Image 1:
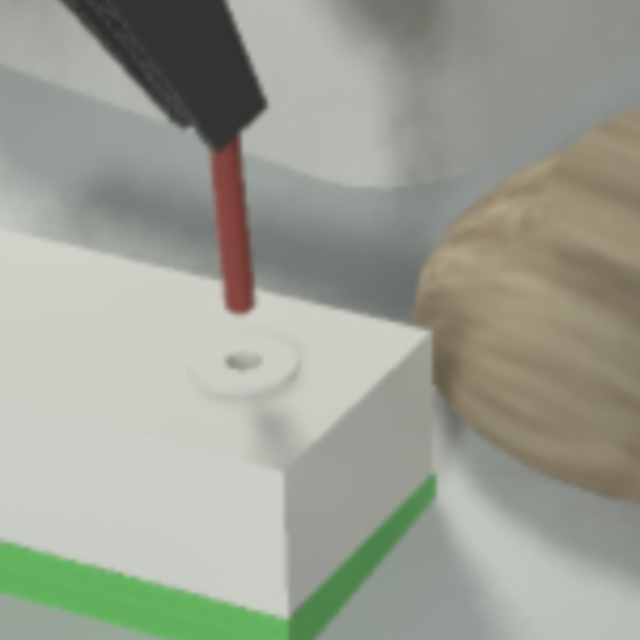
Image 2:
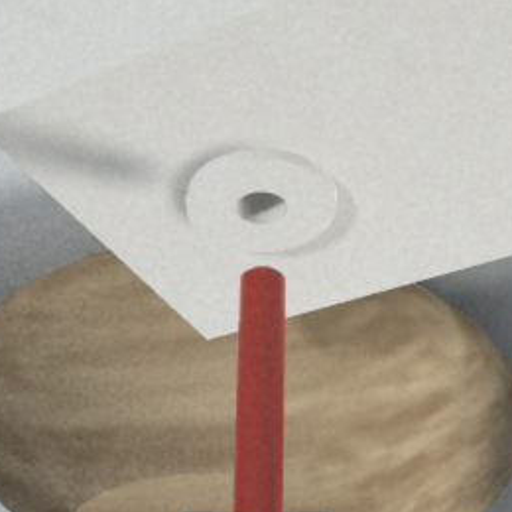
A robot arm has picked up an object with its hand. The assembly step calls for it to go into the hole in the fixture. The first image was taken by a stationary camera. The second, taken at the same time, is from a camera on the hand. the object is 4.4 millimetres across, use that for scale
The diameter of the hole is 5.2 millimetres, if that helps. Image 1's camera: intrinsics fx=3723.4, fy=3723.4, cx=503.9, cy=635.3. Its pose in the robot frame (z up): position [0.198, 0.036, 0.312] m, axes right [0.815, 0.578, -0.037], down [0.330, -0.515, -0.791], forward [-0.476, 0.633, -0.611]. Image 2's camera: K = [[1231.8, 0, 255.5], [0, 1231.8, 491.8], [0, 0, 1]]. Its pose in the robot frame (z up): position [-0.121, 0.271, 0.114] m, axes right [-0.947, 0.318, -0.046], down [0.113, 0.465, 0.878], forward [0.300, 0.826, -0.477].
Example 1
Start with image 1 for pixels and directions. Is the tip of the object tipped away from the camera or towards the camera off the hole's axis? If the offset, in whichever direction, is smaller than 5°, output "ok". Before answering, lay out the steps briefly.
If it were straight, the object would be seen about 62° from end-on
It's seen about 59° from end-on
Its rear end leans 62 - 59 = 3° towards the camera, so its tip points away from the camera
Final answer: ok

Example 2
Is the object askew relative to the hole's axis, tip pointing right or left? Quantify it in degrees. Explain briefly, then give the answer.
Tip at (240, 309)
20 mm back along its center line: (228, 180)
If it were straight, that would be at (234, 177)
The difference has a component of 6.8 px left
At about 7.5 px/mm, that's 6.8 / 7.5 = 0.9 mm
Its rear end leans asin(0.9 / 20) = 3° that way, so its tip points right
Final answer: right, 3°
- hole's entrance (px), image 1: (243, 361)
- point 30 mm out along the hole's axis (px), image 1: (235, 163)
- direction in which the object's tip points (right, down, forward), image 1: [0.04, 0.81, 0.59]
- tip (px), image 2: (262, 275)
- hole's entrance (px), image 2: (261, 208)
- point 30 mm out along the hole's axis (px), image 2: (260, 482)
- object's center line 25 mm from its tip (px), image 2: (258, 504)
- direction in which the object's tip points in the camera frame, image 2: [0.02, -0.89, 0.46]
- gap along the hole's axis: 7.9 mm
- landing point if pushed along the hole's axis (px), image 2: (263, 208)
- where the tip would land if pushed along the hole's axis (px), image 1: (242, 360)
